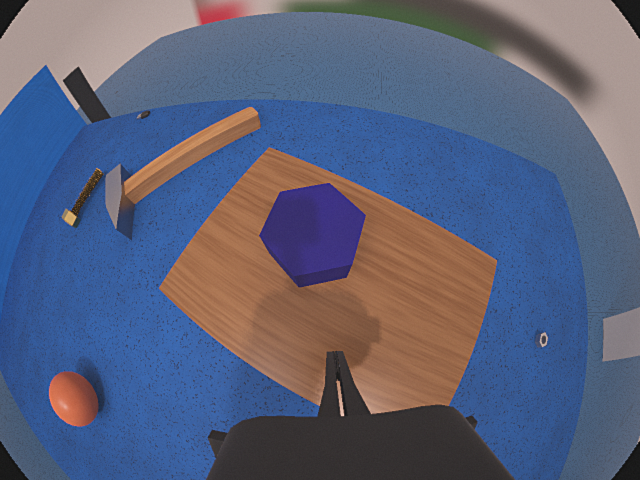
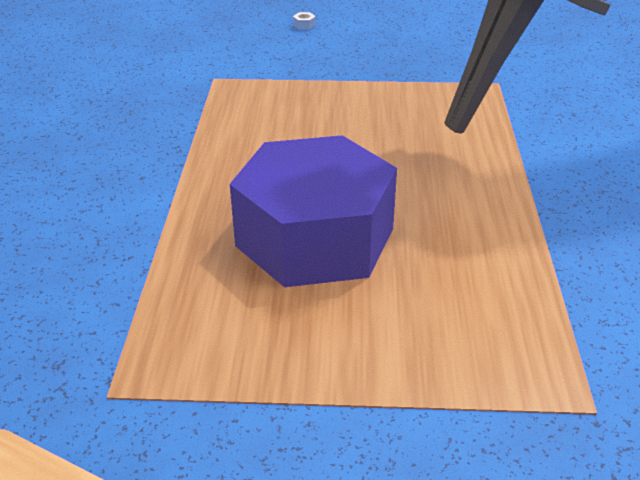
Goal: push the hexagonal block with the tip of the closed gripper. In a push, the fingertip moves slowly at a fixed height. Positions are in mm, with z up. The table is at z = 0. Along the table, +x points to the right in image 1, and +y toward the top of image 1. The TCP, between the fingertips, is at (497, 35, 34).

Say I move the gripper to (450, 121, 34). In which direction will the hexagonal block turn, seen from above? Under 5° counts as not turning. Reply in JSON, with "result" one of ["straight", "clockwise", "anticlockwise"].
{"result": "clockwise"}

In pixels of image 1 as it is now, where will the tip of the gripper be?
(274, 243)

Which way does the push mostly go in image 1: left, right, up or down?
up

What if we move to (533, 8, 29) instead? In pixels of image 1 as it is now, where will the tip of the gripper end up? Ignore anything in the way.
(382, 386)

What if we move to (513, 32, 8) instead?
(352, 355)

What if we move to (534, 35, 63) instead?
(397, 354)

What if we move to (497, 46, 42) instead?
(335, 339)

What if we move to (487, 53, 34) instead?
(320, 330)
